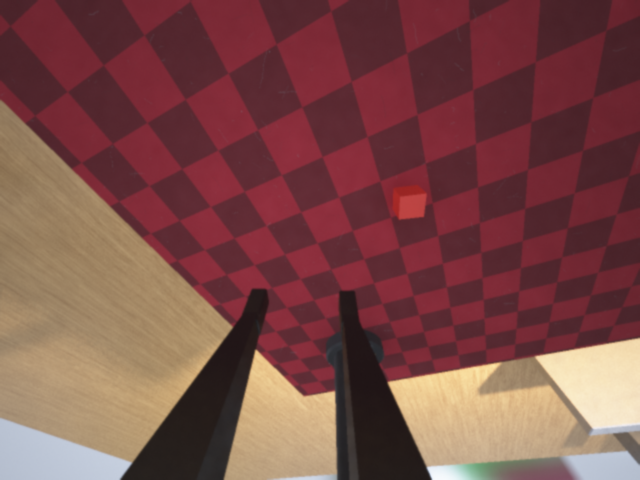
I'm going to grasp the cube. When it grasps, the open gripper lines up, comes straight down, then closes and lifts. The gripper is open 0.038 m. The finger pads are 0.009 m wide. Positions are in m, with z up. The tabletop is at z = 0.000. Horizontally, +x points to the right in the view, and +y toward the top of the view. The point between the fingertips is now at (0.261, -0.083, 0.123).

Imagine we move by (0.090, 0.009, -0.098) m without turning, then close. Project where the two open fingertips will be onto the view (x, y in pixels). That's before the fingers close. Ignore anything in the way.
(392, 206) and (435, 207)

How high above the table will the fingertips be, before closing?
0.026 m

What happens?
The fingers miss it, and close on air.

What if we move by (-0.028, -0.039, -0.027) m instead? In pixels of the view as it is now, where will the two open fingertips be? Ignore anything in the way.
(245, 305) and (296, 306)

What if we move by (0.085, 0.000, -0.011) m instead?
(419, 283) and (486, 284)
